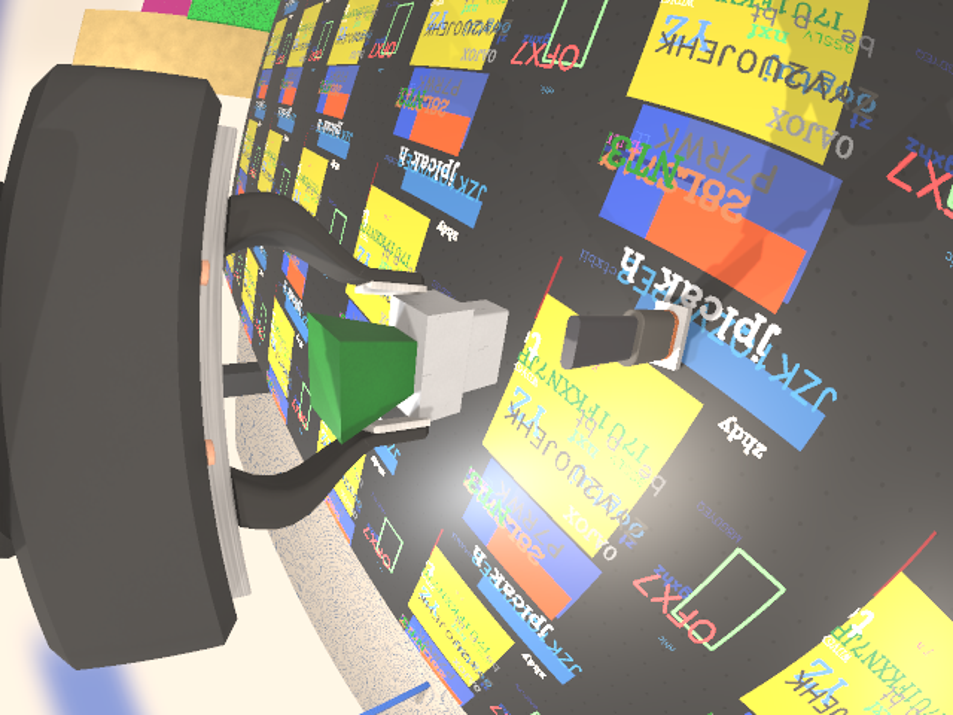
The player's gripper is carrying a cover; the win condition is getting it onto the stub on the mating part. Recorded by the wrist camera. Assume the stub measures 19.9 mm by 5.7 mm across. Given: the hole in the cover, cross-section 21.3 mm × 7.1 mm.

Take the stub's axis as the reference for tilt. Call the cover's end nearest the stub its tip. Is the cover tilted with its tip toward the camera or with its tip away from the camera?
It's tilted 2° with its tip toward the camera.
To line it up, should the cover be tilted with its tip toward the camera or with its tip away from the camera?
Tilt it 2° with its tip away from the camera.
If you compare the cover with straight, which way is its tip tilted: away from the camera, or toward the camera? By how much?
Toward the camera, 2 degrees
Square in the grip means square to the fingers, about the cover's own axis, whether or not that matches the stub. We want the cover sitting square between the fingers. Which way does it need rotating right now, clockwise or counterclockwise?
It needs rotating counterclockwise, by 24°.
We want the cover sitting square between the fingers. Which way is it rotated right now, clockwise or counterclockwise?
Right now it's rotated clockwise, by 24°.
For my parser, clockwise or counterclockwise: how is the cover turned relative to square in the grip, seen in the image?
clockwise
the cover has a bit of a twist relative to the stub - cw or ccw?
cw
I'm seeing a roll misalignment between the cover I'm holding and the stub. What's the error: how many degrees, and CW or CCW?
7° CW
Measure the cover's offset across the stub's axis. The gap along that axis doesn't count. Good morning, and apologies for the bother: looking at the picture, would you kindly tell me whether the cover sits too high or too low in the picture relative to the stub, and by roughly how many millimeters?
Too high, by 2.3 mm
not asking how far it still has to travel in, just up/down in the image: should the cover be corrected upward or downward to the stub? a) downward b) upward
a
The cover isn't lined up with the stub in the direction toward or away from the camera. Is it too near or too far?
Too far
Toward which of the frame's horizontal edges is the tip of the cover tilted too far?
Toward the top edge
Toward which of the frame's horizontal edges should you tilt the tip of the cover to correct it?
Toward the bottom edge
